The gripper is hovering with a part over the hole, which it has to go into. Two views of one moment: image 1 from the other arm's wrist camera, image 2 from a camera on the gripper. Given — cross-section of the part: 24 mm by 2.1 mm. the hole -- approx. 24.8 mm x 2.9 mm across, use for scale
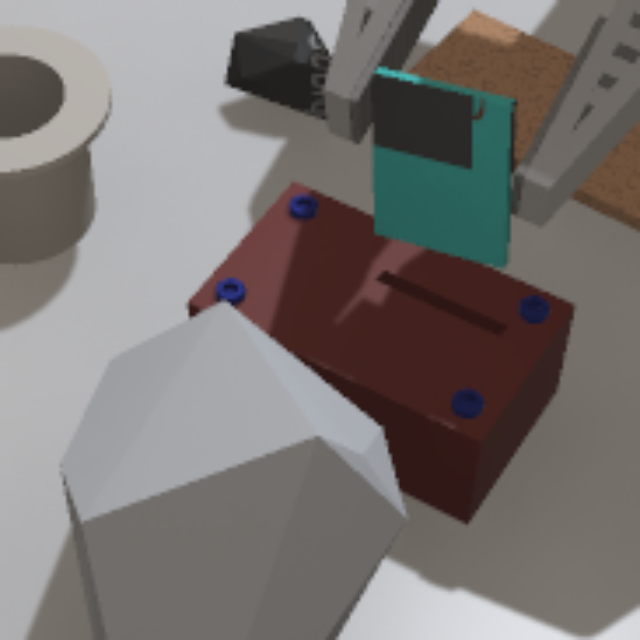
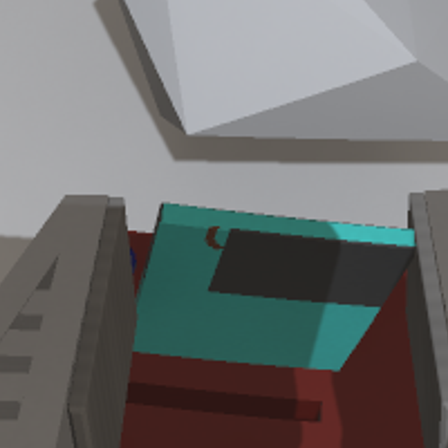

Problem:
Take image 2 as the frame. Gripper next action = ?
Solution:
Tilt the part's back end 7° to the left and 5° away from the viewer, pivoting on its lower end. Twist it 4° clockwise, as seen from its back end. Move the part 1.2 mm to the left. Then guide it straight in.
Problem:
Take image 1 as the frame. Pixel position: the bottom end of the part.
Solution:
[440, 248]
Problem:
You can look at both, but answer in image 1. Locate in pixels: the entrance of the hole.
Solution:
[440, 302]
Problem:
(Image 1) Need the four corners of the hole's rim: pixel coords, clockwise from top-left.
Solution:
[383, 269], [507, 325], [500, 336], [375, 280]
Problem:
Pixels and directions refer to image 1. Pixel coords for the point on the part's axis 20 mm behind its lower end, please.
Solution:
[441, 149]
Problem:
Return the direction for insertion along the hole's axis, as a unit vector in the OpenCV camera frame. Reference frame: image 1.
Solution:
[0.01, 0.61, 0.79]
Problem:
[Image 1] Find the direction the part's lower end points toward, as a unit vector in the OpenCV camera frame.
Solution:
[0.06, 0.72, 0.69]
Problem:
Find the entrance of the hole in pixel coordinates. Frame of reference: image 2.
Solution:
[218, 402]
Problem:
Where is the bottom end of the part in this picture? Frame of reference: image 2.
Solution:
[233, 353]
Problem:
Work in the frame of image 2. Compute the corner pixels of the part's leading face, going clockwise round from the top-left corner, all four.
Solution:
[126, 334], [338, 354], [338, 371], [125, 351]
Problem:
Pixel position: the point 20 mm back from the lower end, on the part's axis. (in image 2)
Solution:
[267, 280]
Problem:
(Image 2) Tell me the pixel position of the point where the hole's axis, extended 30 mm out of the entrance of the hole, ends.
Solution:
[229, 275]
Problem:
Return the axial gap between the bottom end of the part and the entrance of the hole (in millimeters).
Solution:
13.0
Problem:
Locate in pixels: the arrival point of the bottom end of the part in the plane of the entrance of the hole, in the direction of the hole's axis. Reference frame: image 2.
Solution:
[228, 403]
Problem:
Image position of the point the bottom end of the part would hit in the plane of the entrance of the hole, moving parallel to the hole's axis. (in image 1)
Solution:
[434, 300]
